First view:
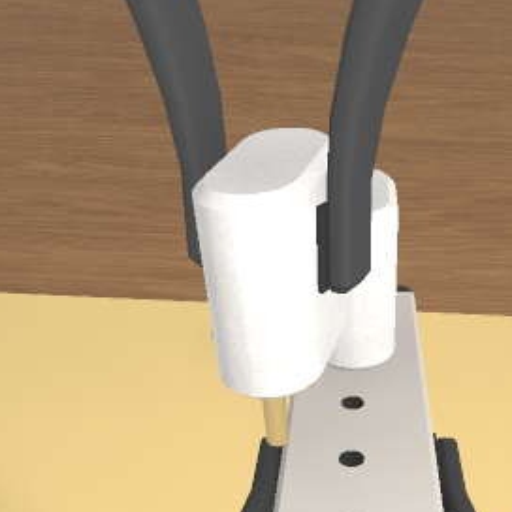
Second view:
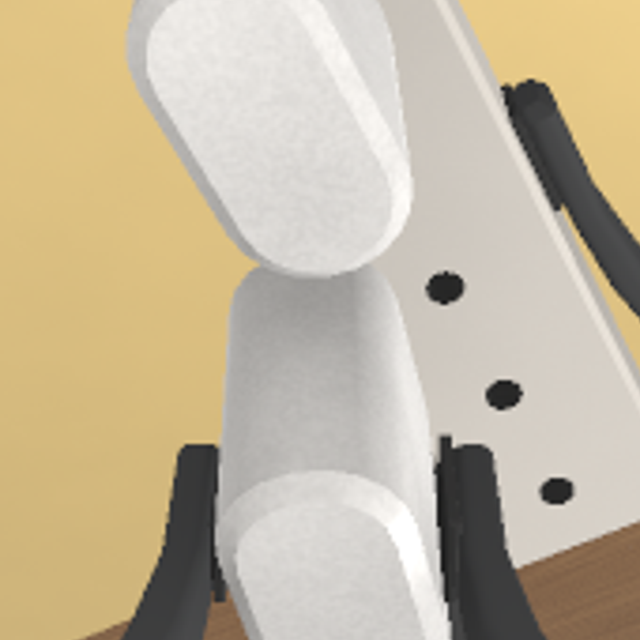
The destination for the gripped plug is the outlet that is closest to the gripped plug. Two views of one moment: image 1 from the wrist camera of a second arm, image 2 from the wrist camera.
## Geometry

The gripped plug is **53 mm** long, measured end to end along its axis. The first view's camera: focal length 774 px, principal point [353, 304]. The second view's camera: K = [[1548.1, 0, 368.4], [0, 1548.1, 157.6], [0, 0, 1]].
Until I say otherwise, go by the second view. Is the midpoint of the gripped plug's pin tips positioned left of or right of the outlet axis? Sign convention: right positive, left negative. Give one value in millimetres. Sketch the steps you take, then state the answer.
Tip at [329, 283], outlet at [414, 232]
Gap along the axis ≈ 4.2 mm
Pushed straight in, it lands at [328, 265]
Its miss has a component of 88.8 px left
Scale that way ≈ 7.87 px/mm
Offset = 88.8 / 7.87 = 11.3 mm
Answer: -11.3
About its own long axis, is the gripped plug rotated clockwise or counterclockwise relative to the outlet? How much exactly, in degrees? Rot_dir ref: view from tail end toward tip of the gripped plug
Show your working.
Across its tip, its midline runs from [313, 287] to [345, 280]
Matched to the outlet, that would run from [314, 289] to [344, 277]
So it's rolled about 13° clockwise
Answer: Clockwise, 13°
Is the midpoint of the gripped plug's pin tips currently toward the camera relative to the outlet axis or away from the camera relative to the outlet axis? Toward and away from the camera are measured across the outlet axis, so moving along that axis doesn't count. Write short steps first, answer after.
The second view: tip at [329, 283], outlet at [414, 232]
The first view: tip at [293, 410], outlet at [352, 429]
Let g be the gap along the axis, d the offset away from the second view's camera, and s the offset to the right in the second view
s ≈ -11.3 mm
In the second view it looks 4.9 mm out along the axis: 0.53 g + 0.85 d + 0.05 s = 4.9
In the first view it looks 3.7 mm out along the axis: 0.81 g - 0.55 d - 0.22 s = 3.7
Solving: g = 4.1 mm, d = 3.9 mm
Answer: Away
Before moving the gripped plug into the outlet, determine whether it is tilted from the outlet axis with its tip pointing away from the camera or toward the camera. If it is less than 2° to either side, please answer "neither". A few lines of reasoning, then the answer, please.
If it were straight, the gripped plug would be seen about 33° from end-on
It's seen about 37° from end-on
Its tail end leans 37 - 33 = 4° away from the camera, so its tip points toward the camera
Answer: Toward
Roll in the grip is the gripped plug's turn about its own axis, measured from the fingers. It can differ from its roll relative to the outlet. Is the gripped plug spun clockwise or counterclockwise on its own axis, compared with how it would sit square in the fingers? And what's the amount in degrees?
Counterclockwise, 14°
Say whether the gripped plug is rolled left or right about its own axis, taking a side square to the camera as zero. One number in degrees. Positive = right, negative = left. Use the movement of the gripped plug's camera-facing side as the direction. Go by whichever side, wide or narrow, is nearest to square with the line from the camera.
-12
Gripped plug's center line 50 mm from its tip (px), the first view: [270, 176]
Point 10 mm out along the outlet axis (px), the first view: [352, 387]
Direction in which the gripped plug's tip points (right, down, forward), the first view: [0.04, 0.86, 0.51]
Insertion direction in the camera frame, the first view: [0.00, 0.89, 0.46]
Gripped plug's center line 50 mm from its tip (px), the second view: [337, 593]
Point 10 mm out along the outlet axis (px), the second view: [420, 275]
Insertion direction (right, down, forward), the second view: [-0.05, -0.48, 0.88]
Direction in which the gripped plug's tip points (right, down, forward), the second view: [-0.04, -0.54, 0.84]
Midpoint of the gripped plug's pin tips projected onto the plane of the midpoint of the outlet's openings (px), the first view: [293, 427]
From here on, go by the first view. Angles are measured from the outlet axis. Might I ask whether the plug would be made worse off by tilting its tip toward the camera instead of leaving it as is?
No
